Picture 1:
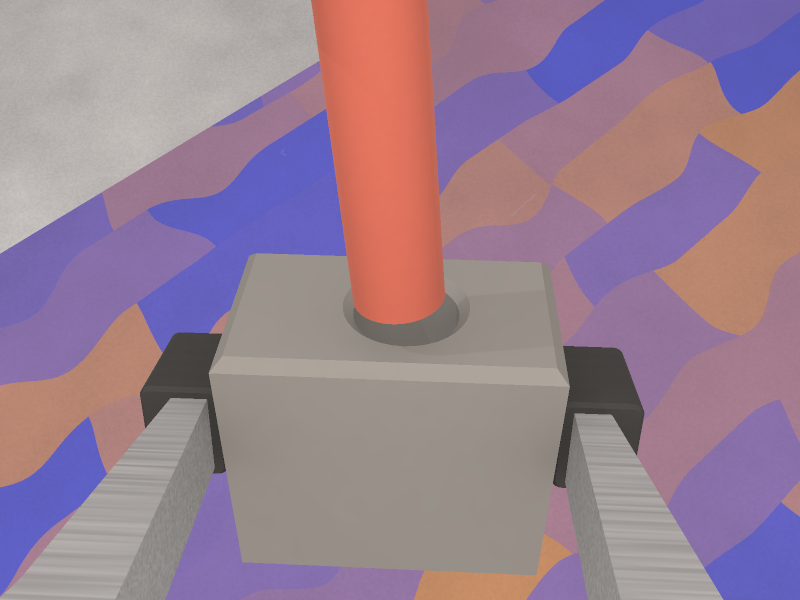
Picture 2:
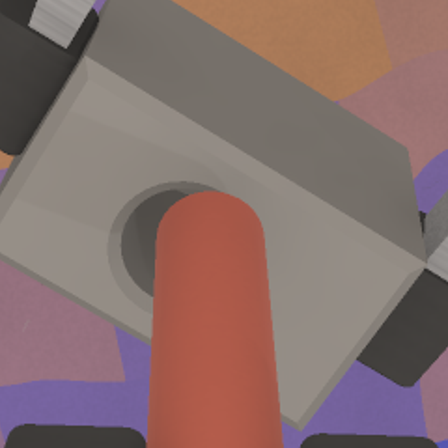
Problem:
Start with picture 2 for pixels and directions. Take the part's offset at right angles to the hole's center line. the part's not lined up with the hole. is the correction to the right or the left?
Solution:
to the left
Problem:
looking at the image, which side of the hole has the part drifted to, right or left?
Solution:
right
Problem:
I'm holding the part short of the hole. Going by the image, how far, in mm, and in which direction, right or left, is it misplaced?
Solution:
2.4 mm, right
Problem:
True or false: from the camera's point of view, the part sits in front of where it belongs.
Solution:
True
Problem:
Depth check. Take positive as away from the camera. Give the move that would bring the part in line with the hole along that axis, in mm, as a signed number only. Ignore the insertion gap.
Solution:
+3.9
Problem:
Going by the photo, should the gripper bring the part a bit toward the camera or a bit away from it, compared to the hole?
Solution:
A bit away from the camera, 3.9 mm.
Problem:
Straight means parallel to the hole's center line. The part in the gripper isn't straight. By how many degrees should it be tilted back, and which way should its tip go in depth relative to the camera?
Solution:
3°, tip away from the camera
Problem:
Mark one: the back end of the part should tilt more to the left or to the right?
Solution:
left
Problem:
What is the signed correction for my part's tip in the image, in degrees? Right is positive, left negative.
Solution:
4°
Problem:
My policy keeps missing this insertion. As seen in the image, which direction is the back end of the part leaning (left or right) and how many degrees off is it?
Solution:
Right, 4 degrees
